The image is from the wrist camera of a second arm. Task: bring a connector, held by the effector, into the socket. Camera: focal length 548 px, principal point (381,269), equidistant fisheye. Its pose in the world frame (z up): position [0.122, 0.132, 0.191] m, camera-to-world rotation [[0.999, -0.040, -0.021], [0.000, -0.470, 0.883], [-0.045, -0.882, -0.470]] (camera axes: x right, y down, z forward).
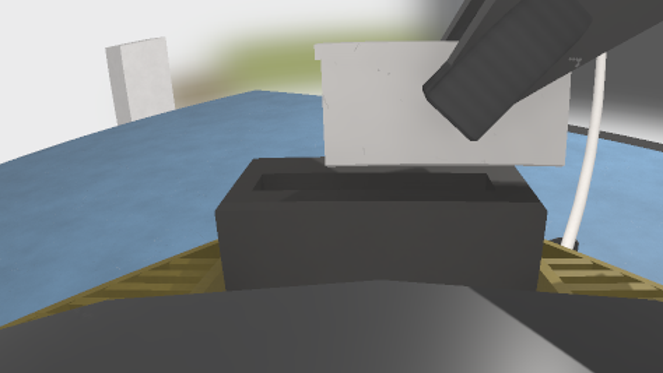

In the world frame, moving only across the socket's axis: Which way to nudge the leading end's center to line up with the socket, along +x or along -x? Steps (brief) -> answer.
Move right ≈ -9.8 mm, along [1.00, -0.05, -0.05]
Move to the far side ≈ -0.3 mm, along [0.05, 1.00, 0.00]
x: -9.8 × 1.0 + -0.3 × 0.05 = -9.8 mm
Final answer: -x
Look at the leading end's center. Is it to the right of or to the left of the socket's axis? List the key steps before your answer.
Leading end at (445,159), socket at (374,180)
Gap along the axis ≈ 3.2 mm
Pushed straight in, it lands at (444,181)
Its miss has a component of 70.4 px right
Scale that way ≈ 7.16 px/mm
Offset = 70.4 / 7.16 = 9.8 mm
Final answer: Right
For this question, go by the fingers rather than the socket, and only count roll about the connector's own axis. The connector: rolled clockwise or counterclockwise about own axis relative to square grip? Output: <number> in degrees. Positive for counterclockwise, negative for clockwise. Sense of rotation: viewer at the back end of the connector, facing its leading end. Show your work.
Across its leading end, its midline runs from (327,161) to (557,161)
Square in the fingers, that would run from (327,161) to (557,161)
So it's rolled about 0°
Final answer: 0
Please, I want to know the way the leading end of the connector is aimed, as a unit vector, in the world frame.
[-0.03, -0.05, -1.00]
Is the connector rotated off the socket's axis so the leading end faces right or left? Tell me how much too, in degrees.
1° right
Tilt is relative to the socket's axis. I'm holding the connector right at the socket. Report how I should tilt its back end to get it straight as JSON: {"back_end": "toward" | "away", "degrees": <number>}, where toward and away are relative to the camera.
{"back_end": "toward", "degrees": 3}
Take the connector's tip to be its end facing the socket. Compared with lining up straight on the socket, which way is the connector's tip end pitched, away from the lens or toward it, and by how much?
Toward the lens, 3°
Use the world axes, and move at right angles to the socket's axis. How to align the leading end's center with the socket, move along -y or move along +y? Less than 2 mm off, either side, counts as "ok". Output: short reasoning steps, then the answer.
Move right ≈ -9.8 mm, along [1.00, -0.05, -0.05]
Move to the far side ≈ -0.3 mm, along [0.05, 1.00, 0.00]
y: -9.8 × -0.05 + -0.3 × 1.0 = 0.2 mm
Final answer: ok
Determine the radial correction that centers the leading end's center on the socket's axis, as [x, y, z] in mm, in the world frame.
[-9.8, 0.2, 0.4]
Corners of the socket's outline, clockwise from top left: (262,173), (486,173), (496,190), (251,190)
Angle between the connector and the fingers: 43°
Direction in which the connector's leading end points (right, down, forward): [0.02, 0.91, 0.42]
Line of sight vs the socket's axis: 71°
